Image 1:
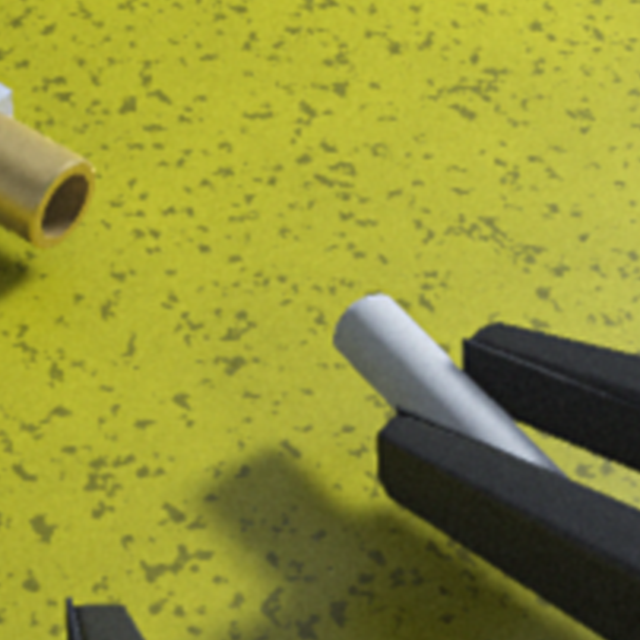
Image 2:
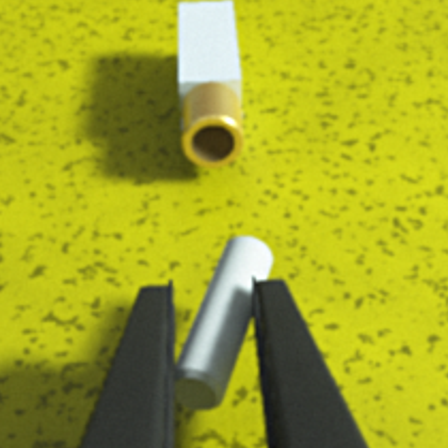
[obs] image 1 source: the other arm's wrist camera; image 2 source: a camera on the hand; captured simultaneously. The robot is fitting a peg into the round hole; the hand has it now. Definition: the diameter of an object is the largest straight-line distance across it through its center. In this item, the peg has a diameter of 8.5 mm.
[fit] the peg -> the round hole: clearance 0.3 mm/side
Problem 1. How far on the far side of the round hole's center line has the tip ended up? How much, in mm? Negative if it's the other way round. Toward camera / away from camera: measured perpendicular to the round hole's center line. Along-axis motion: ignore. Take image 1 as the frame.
+1.2

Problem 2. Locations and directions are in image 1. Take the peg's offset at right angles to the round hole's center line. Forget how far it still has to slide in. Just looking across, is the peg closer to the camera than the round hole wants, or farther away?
farther away

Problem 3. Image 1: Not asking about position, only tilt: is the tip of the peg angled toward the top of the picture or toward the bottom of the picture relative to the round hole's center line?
up

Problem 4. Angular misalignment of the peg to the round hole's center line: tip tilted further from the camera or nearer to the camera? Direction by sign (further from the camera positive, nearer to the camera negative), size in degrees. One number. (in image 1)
+10

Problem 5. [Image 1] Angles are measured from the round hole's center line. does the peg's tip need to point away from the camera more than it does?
no
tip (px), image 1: (357, 318)
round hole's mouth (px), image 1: (65, 205)
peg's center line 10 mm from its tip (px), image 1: (413, 376)
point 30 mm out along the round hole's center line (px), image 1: (258, 318)
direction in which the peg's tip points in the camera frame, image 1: [-0.48, -0.60, 0.64]
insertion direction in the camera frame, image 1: [-0.73, -0.44, 0.53]
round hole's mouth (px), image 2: (213, 143)
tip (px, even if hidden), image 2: (249, 252)
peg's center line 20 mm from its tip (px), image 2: (217, 334)
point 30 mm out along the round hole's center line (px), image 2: (218, 231)
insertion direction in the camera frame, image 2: [-0.04, -0.45, 0.89]
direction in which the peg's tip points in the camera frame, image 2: [0.27, -0.47, 0.84]
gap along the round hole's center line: 40.0 mm
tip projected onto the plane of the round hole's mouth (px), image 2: (237, 130)
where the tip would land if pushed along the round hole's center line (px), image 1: (91, 169)
